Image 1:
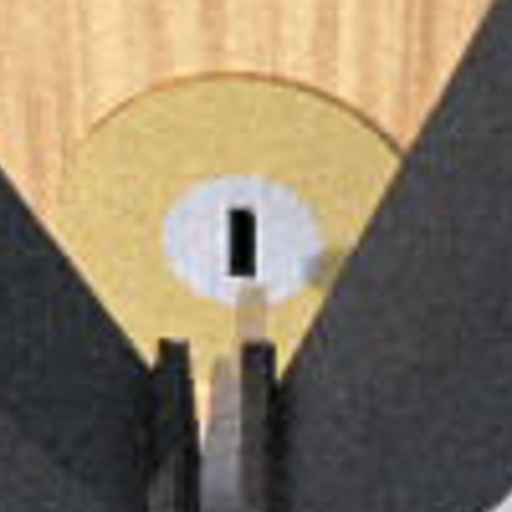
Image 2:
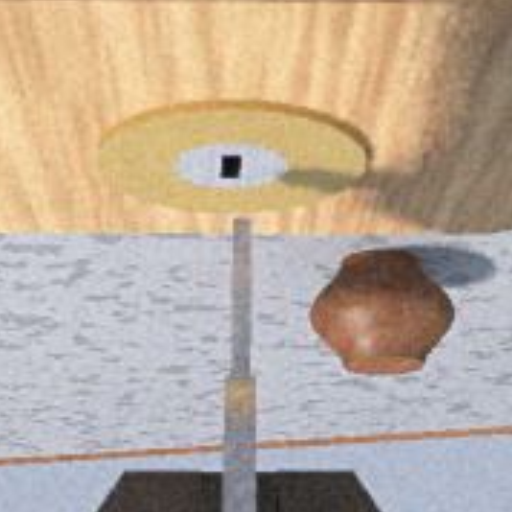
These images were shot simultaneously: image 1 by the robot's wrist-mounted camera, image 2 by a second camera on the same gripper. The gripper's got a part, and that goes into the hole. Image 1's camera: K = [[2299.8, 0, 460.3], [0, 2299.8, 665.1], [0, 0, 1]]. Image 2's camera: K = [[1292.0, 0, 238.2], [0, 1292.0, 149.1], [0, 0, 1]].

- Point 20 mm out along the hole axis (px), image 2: (230, 343)
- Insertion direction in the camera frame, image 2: [0.00, -0.92, 0.39]
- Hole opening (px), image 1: (241, 242)
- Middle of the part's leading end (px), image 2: (242, 220)
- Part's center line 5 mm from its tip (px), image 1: (251, 335)
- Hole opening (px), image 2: (230, 166)
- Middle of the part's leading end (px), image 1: (254, 295)
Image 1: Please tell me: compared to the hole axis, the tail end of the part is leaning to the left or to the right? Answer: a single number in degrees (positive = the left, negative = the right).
+0.7
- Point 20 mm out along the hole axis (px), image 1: (231, 399)
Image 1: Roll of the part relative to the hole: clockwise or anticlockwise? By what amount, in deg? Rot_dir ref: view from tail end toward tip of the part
1.2° anticlockwise
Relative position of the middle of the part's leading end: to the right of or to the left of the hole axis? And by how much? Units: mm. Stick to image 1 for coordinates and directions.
1.3 mm right
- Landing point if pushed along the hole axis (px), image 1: (256, 249)
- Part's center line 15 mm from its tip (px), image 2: (240, 356)
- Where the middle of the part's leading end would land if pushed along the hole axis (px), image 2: (242, 169)
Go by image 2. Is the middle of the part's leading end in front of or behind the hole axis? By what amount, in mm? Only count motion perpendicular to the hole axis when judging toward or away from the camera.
0.7 mm behind
